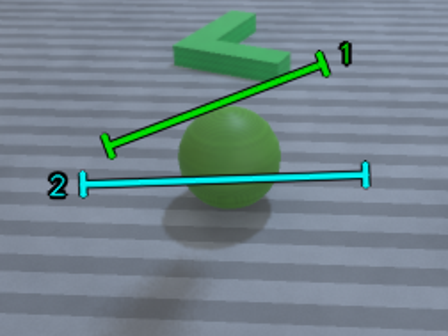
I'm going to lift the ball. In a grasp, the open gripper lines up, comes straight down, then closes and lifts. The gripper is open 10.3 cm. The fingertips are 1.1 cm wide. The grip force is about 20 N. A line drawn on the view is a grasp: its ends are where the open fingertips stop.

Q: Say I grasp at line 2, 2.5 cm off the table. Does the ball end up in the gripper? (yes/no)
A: no
